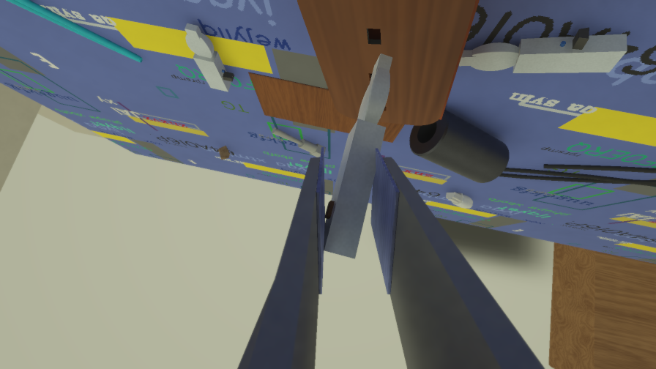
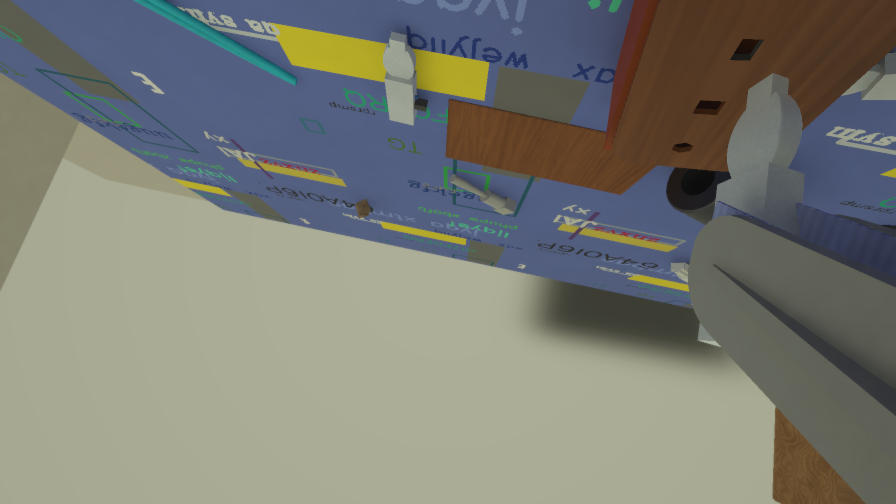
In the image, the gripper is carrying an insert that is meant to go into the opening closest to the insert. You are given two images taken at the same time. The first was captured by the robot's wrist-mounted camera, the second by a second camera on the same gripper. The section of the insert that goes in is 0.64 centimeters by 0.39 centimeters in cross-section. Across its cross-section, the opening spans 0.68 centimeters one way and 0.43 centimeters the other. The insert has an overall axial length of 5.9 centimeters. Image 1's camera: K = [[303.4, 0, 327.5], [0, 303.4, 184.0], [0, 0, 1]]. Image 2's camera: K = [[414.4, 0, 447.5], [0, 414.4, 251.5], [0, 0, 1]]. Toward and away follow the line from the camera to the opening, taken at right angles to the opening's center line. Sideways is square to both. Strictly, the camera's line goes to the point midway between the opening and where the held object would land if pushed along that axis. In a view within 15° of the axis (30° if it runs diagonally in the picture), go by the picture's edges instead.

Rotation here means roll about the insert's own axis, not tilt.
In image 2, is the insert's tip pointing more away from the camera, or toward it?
away
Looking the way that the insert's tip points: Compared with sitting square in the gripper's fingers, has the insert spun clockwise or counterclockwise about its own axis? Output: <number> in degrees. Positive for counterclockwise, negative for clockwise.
-9
